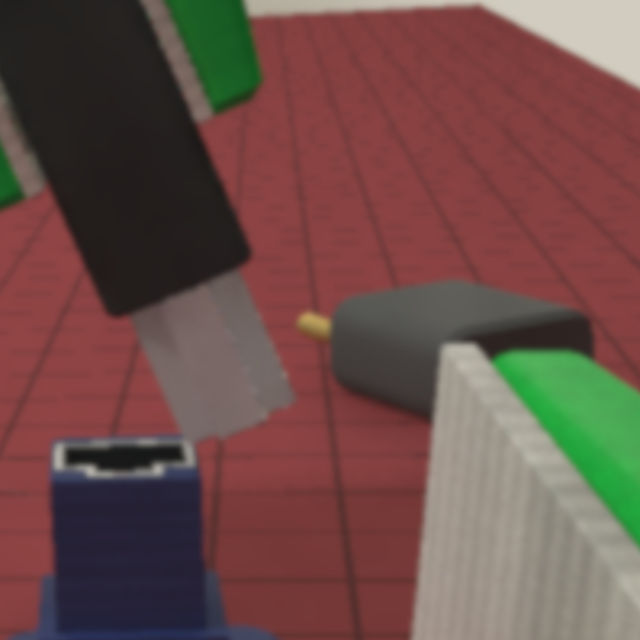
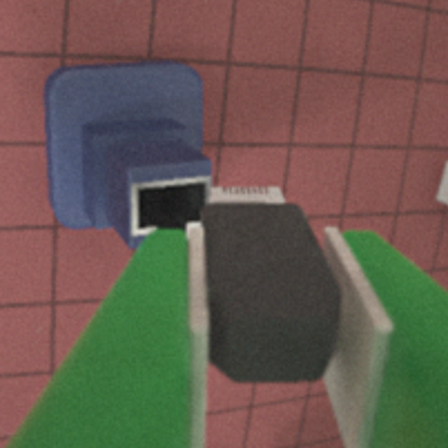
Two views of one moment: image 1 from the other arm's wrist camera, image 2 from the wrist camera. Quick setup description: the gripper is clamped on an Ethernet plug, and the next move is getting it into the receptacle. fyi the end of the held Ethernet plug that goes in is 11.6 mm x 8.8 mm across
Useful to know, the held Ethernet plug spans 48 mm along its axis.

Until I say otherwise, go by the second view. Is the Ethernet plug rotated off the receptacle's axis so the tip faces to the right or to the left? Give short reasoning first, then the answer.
Tip at (243, 205)
30 mm back along its center line: (261, 278)
If it were straight, that would be at (340, 275)
The difference has a component of 72.5 px to the left
At about 6.68 px/mm, that's 72.5 / 6.68 = 10.9 mm
Its back end leans asin(10.9 / 30) = 21° that way, so its tip points to the right
=> Right

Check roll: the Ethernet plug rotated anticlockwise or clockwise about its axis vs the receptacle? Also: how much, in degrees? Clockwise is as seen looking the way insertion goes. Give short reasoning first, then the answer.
Across its tip, its midline runs from (209, 204) to (277, 205)
Matched to the receptacle, that would run from (209, 204) to (277, 205)
So it's rolled about 0°
=> 0 deg

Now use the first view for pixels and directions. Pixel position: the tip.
(240, 416)

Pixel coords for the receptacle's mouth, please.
(123, 455)

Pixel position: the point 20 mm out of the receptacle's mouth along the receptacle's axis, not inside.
(115, 261)

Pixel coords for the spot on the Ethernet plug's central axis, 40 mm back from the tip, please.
(77, 51)

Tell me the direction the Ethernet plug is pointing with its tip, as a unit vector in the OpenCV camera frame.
[0.42, 0.90, 0.12]

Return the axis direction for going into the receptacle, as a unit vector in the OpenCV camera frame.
[0.07, 0.98, 0.19]

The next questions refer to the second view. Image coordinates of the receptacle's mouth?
(171, 205)

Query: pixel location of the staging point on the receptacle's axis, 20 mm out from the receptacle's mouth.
(219, 249)

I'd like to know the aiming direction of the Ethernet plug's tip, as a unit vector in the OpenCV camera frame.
[0.01, -0.31, 0.95]

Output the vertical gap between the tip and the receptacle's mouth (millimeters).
3.6 mm

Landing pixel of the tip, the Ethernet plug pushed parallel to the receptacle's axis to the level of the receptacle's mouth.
(234, 198)

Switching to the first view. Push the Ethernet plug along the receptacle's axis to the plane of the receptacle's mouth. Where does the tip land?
(241, 451)

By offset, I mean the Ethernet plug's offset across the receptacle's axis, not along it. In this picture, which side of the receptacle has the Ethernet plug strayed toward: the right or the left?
It has strayed toward the right.

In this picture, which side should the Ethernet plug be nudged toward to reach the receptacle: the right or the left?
It should be nudged toward the left.
